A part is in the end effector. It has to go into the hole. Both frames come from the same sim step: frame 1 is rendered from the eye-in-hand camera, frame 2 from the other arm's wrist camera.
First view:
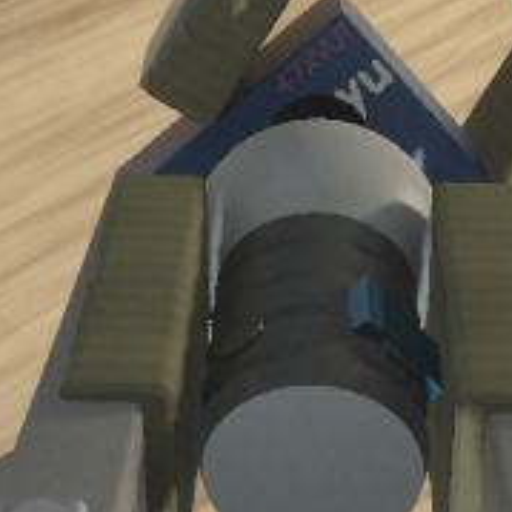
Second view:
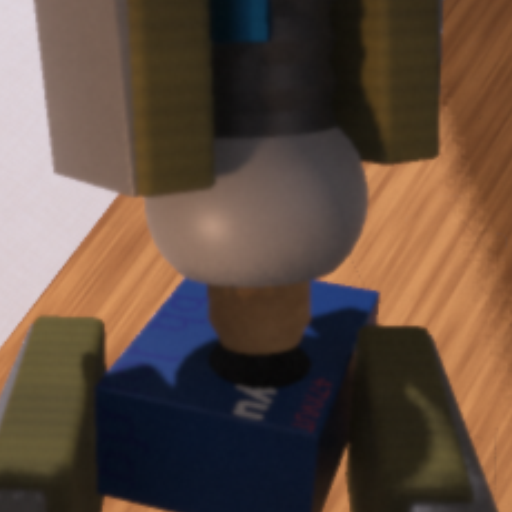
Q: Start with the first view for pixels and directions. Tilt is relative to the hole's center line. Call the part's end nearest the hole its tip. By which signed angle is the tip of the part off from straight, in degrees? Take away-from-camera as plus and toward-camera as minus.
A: -13°
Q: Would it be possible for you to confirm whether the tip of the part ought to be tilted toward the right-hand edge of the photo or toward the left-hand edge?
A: It ought to be tilted toward the left-hand edge.
